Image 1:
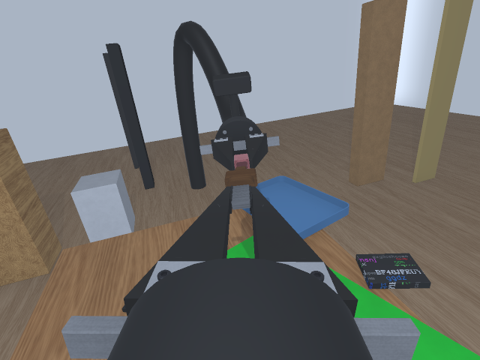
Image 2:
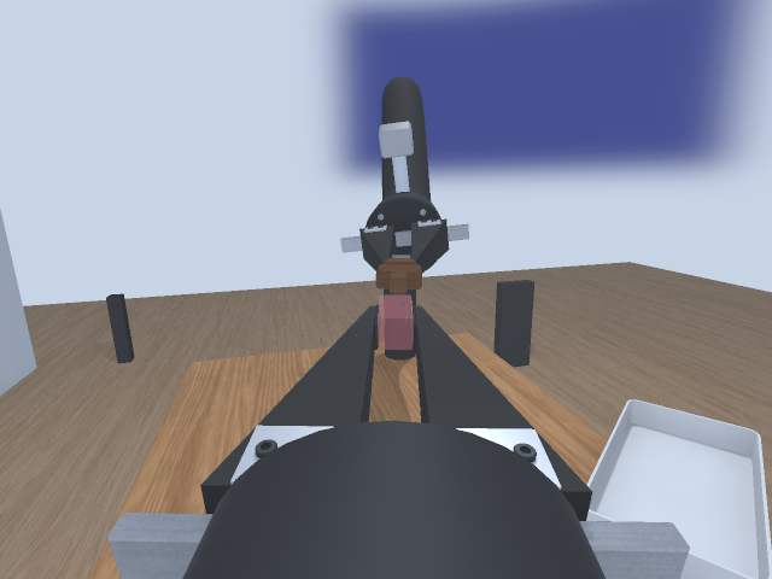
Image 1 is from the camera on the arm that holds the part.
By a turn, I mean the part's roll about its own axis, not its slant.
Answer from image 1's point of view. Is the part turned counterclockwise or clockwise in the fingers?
counterclockwise
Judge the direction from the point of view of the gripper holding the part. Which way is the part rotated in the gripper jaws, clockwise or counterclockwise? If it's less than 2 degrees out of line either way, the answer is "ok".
counterclockwise
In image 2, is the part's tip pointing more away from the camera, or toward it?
toward
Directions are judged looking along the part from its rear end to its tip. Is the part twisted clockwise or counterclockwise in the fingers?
counterclockwise
